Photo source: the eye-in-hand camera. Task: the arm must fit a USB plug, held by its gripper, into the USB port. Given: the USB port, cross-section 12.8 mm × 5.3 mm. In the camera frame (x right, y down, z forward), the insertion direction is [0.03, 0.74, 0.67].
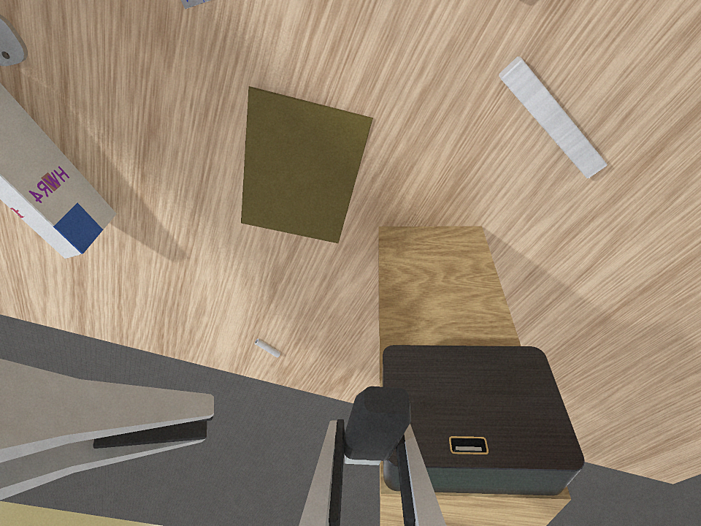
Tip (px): (361, 457)
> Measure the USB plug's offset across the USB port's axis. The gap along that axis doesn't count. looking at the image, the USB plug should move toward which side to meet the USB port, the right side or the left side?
the right side
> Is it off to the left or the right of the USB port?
left
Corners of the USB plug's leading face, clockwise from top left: (344, 449), (378, 451), (379, 465), (344, 463)
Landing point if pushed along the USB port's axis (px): (362, 470)
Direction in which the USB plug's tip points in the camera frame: [-0.13, 0.68, 0.72]
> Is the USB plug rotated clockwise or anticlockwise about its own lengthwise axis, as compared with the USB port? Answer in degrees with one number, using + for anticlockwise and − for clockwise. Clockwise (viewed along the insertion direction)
+2
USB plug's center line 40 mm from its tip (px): (382, 409)
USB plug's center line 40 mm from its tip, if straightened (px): (358, 398)
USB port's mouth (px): (468, 445)
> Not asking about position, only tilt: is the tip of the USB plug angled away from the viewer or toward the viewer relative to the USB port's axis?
Away
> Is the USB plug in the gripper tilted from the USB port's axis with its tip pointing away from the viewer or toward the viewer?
Away
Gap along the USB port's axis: 11 mm
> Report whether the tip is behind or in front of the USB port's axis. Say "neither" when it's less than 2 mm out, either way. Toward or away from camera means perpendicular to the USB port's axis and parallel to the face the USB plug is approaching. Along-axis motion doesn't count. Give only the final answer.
In front
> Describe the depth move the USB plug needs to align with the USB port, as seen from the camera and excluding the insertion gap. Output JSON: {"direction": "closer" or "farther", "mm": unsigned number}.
{"direction": "farther", "mm": 19}
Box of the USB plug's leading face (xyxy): [344, 449, 379, 465]
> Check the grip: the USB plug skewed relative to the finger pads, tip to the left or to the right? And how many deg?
Left, 10°
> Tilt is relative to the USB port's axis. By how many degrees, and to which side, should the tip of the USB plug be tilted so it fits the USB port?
10° to the right
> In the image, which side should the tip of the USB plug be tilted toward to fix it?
Right
